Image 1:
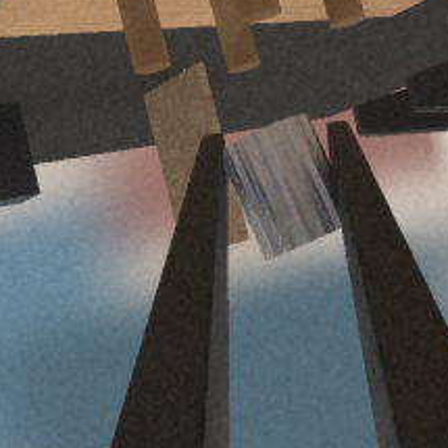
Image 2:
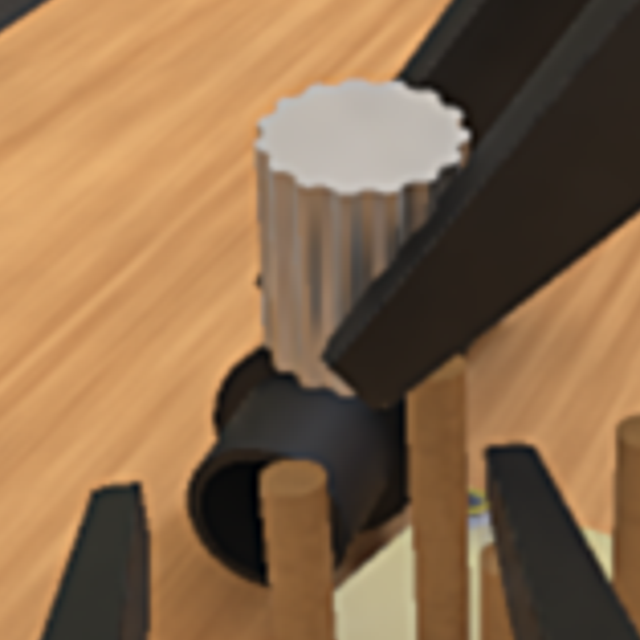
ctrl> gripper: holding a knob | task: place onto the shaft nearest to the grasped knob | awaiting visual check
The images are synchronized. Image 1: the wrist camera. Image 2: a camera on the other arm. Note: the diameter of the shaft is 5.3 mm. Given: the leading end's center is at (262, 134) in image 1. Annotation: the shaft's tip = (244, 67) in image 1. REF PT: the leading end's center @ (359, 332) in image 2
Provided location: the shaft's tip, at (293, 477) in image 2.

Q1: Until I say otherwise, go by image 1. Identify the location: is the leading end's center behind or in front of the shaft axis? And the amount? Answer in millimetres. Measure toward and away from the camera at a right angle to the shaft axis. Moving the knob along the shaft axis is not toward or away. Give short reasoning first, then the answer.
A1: Image 1: leading end at (262, 134), shaft at (244, 67)
Image 2: leading end at (359, 332), shaft at (293, 477)
Let g be the gap along the axis, d the offset away from image 1's camera, and s the offset to the right in image 1
s ≈ 0.2 mm
In image 1 it looks 10.7 mm out along the axis: 0.98 g + 0.2 d = 10.7
In image 2 it looks 6.1 mm across the axis (right is positive): -0.97 d + 0.22 s = 6.1
Solving: g = 12.2 mm, d = -6.2 mm
So: In front, 6.2 mm
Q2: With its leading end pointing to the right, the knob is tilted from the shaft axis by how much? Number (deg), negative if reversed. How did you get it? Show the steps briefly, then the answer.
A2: Leading end at (262, 134)
10 mm back along its center line: (289, 193)
If it were straight, that would be at (279, 196)
The difference has a component of 10.6 px to the right
At about 6.5 px/mm, that's 10.6 / 6.5 = 1.6 mm
Its tail end leans asin(1.6 / 10) = 9° that way, so its leading end points to the left
So: -9
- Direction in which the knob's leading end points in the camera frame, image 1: [-0.41, -0.91, 0.10]
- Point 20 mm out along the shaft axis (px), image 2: (274, 256)
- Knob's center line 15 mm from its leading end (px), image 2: (361, 168)
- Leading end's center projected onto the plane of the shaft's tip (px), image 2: (367, 463)
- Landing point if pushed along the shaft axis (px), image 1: (243, 59)
